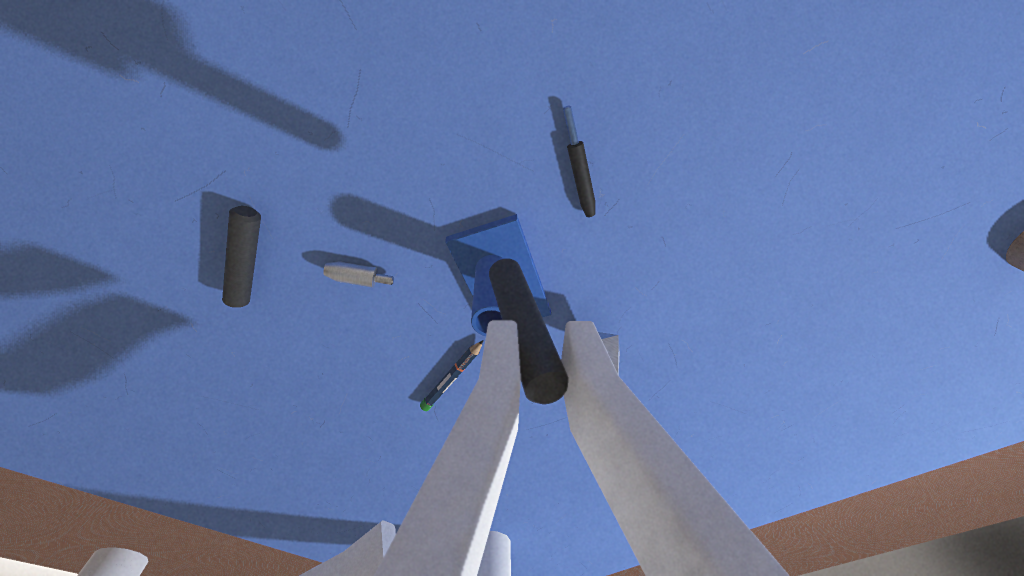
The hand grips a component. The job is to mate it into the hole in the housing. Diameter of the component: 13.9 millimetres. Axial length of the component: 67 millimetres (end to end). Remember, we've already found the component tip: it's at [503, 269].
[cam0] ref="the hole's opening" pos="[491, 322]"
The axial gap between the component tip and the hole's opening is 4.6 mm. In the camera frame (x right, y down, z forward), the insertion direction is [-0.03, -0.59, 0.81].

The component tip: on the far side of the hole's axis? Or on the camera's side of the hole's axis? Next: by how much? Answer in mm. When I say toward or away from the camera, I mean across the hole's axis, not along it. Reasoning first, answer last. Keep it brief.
Leading end at [503, 269], hole at [491, 322]
Gap along the axis ≈ 4.6 mm
Pushed straight in, it lands at [503, 264]
Its miss has a component of 58.3 px towards the camera
Scale that way ≈ 1.72 px/mm
Offset = 58.3 / 1.72 = 33.9 mm
Answer: Camera's side, 33.9 mm
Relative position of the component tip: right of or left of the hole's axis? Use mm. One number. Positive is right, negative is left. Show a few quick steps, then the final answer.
Leading end at [503, 269], hole at [491, 322]
Gap along the axis ≈ 4.6 mm
Pushed straight in, it lands at [503, 264]
Its miss has a component of 12.2 px right
Scale that way ≈ 2.16 px/mm
Offset = 12.2 / 2.16 = 5.6 mm
Answer: 5.6
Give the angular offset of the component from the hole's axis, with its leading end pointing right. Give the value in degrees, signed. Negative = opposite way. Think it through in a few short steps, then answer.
Leading end at [503, 269]
50 mm back along its center line: [534, 353]
If it were straight, that would be at [505, 355]
The difference has a component of 28.9 px right
At about 3.08 px/mm, that's 28.9 / 3.08 = 9.4 mm
Its tail end leans asin(9.4 / 50) = 11° that way, so its leading end points left
Answer: -11
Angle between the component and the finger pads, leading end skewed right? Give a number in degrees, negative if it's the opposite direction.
-11
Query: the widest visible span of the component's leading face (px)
23 px
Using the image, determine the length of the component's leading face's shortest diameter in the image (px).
19 px
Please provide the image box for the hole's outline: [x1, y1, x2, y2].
[475, 310, 507, 334]
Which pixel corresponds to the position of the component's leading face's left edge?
[492, 271]
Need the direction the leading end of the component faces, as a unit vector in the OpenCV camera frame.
[-0.22, -0.58, 0.79]
